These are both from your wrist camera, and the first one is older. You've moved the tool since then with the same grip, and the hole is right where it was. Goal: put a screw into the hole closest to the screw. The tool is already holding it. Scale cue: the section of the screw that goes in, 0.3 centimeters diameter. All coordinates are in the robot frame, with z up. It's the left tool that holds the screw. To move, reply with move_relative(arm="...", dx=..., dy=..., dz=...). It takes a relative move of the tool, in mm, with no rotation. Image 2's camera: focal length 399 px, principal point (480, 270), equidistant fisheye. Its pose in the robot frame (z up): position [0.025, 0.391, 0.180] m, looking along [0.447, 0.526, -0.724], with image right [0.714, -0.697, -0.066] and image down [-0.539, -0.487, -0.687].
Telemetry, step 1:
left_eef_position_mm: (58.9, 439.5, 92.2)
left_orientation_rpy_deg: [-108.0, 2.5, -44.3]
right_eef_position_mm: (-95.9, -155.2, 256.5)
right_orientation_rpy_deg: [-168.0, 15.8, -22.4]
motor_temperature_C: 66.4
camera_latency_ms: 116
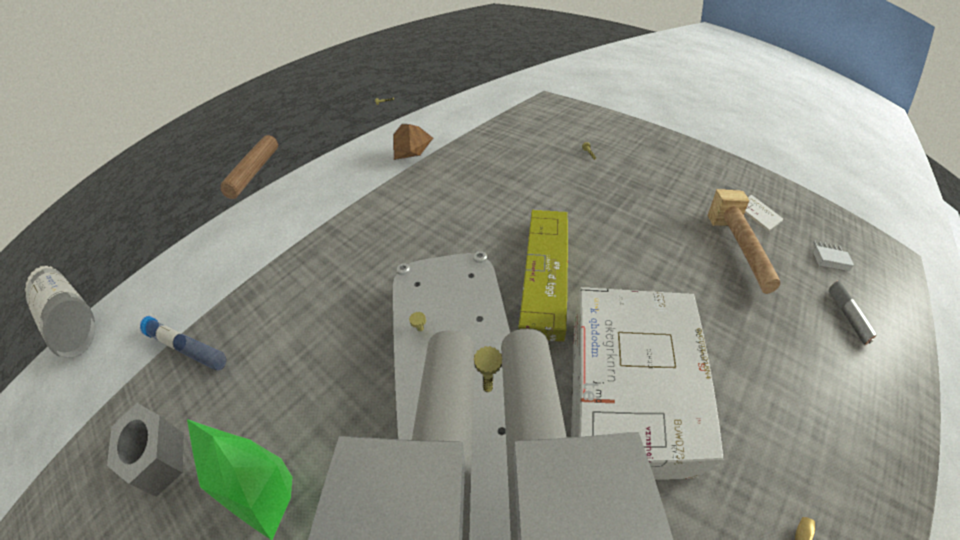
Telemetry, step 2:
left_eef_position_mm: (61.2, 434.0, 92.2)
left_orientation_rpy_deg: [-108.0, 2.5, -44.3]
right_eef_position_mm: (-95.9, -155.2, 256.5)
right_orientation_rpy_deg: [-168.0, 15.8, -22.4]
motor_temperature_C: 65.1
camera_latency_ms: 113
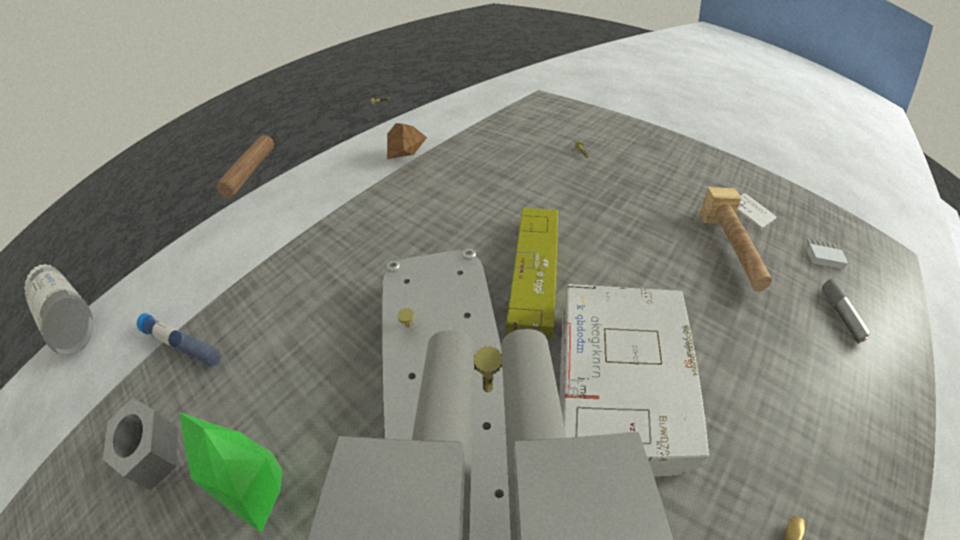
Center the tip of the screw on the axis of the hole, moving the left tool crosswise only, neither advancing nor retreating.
move_relative(arm="left", dx=0.0, dy=3.1, dz=0.0)
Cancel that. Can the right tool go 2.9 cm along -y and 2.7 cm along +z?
move_relative(arm="right", dx=0.0, dy=-29.0, dz=27.0)
